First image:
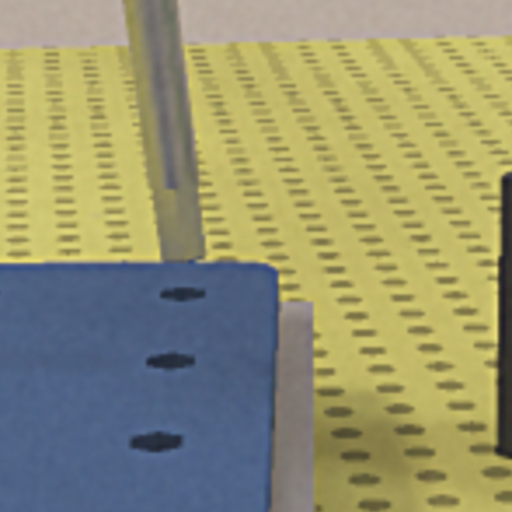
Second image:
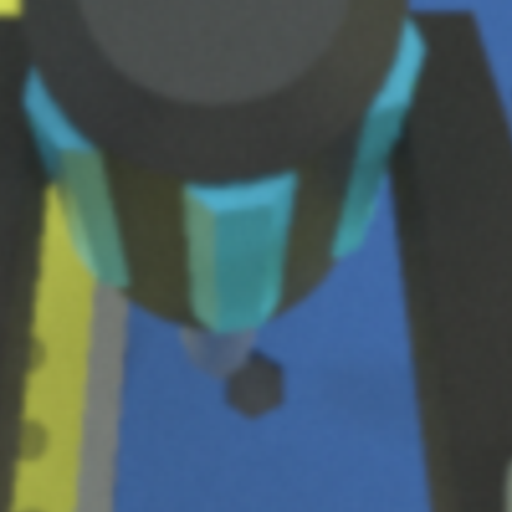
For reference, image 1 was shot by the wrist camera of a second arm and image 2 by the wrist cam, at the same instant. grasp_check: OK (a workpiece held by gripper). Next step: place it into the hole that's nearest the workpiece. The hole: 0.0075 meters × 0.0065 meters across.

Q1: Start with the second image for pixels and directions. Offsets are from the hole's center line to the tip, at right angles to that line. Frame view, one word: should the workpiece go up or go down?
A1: down
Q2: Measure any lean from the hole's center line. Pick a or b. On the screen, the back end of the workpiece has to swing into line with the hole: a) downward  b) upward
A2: b
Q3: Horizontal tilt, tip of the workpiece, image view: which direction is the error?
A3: Left
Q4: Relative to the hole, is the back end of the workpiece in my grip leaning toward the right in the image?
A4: Yes
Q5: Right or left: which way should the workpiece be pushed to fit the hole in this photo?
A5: It should be pushed to the right.
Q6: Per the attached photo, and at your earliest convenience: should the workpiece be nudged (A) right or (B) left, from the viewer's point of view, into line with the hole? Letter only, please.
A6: A
